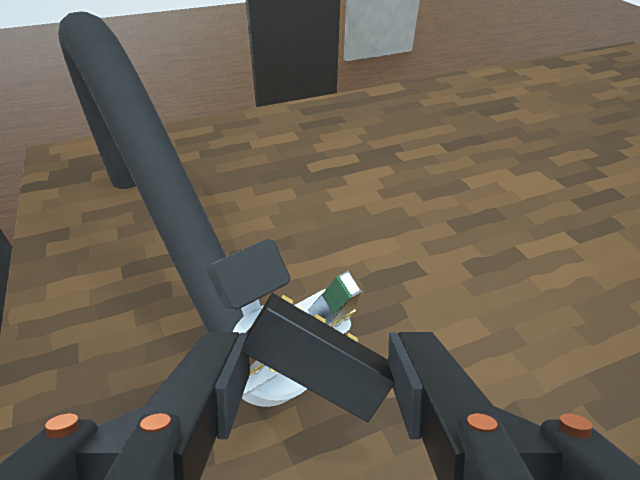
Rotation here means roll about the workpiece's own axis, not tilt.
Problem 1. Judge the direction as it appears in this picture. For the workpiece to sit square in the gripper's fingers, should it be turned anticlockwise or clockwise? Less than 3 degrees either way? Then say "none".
anticlockwise

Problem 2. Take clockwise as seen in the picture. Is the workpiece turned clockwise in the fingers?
yes
